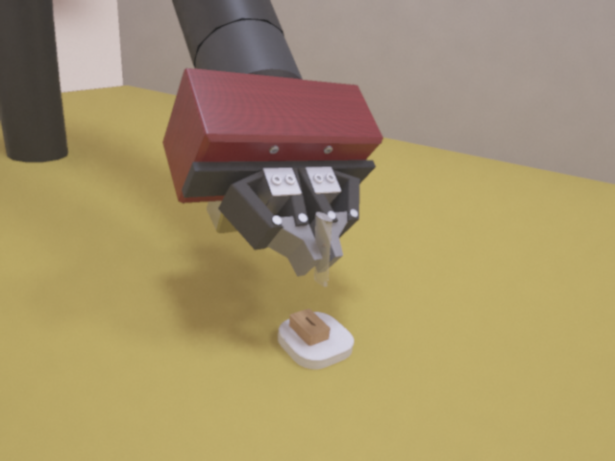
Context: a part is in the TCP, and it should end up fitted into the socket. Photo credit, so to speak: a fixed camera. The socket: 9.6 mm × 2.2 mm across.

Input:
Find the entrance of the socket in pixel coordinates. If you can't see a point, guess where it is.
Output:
(310, 321)

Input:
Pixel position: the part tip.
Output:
(320, 283)

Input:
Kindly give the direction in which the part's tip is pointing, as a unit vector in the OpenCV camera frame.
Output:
[-0.02, 0.75, 0.66]

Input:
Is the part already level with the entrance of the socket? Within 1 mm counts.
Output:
no

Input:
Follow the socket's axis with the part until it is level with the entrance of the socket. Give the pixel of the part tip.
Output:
(314, 325)

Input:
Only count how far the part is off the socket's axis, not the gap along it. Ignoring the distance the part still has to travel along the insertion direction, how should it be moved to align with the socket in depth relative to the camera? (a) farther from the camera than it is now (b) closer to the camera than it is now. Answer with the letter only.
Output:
a

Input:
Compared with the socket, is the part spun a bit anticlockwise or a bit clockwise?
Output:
anticlockwise

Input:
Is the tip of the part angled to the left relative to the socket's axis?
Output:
no

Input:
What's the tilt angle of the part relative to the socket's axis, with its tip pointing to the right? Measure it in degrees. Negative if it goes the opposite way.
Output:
3.1

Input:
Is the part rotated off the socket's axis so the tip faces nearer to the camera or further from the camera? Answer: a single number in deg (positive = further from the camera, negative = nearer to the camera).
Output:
16.2

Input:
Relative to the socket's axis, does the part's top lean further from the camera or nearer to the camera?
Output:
nearer

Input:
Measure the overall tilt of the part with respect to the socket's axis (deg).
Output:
16.5°
